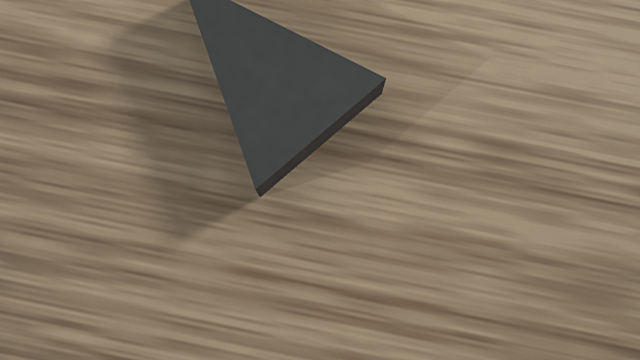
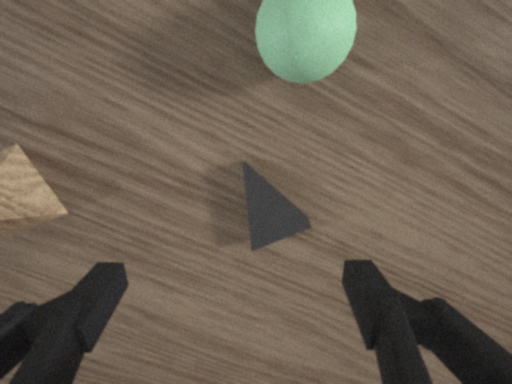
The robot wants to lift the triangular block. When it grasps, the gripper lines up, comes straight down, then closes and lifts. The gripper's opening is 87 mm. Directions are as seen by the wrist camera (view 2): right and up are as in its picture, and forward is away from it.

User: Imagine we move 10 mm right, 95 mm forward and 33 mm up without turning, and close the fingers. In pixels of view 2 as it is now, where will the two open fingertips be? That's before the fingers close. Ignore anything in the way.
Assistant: (196, 192) and (318, 190)

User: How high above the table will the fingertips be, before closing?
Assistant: 6 mm

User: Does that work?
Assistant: Yes.

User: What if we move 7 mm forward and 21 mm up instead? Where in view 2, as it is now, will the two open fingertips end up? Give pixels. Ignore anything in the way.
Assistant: (133, 220) and (337, 217)

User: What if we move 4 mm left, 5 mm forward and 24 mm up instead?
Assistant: (121, 212) and (328, 210)
